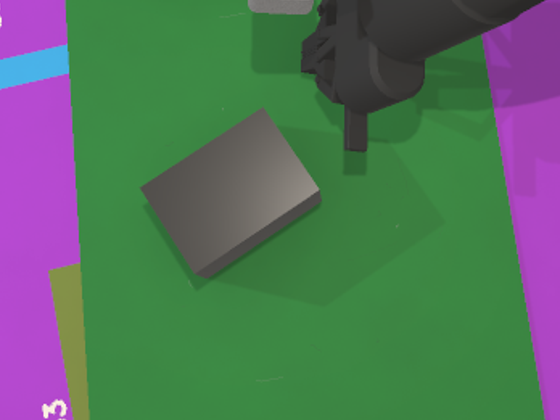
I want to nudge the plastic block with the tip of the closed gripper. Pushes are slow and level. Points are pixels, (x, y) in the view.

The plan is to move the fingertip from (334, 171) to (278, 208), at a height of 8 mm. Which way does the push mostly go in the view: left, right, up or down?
left

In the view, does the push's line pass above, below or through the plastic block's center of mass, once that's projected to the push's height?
Below it

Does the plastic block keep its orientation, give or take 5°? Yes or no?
No
